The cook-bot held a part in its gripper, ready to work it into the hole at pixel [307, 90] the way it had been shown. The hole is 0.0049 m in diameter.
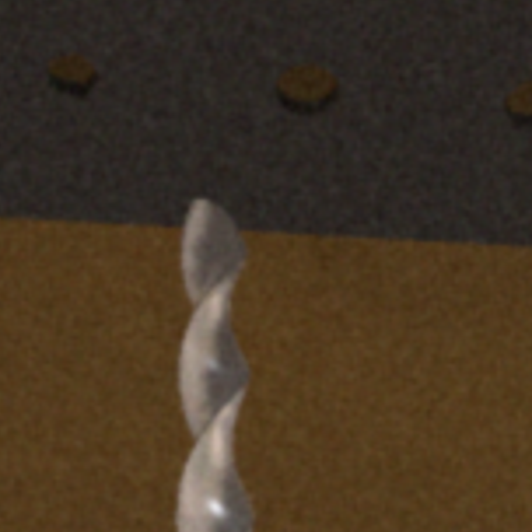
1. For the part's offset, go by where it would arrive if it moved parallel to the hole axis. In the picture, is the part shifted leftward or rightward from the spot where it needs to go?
It's shifted leftward.
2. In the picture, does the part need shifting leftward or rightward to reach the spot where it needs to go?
It needs shifting rightward.
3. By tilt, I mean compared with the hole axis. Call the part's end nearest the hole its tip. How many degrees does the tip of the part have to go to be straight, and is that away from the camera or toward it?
3°, toward the camera
